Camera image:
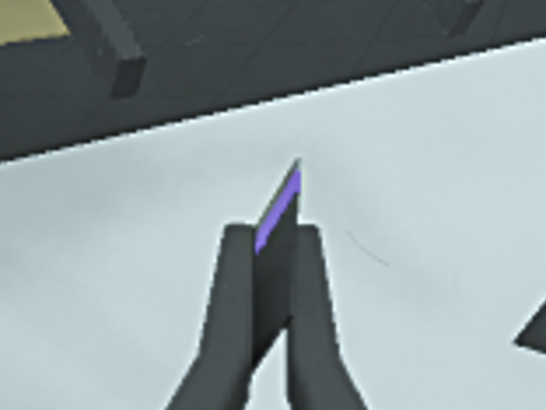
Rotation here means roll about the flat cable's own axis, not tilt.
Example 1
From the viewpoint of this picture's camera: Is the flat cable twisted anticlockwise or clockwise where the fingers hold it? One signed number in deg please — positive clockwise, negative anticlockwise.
25
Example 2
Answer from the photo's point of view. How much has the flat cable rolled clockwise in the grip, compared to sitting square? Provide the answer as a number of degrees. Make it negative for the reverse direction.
25
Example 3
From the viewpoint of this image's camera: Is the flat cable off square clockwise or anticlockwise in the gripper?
clockwise
